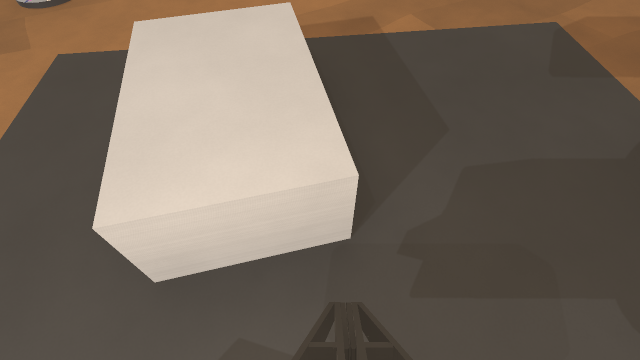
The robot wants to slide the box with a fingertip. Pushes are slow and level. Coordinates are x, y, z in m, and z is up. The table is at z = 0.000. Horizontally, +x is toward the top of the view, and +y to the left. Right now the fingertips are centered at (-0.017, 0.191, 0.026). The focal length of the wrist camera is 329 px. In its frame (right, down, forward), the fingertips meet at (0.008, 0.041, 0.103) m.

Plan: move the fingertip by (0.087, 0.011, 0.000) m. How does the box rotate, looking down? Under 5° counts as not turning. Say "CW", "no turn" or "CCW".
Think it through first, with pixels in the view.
The push goes from (345, 310) to (313, 120).
In the view, it goes mostly up.
The center of mass is at (232, 120). Projected to the push's height, it's at (231, 115).
The push's line passes right of the center of mass.
Pushing up, right of the center of mass, turns it counterclockwise.
Answer: CCW
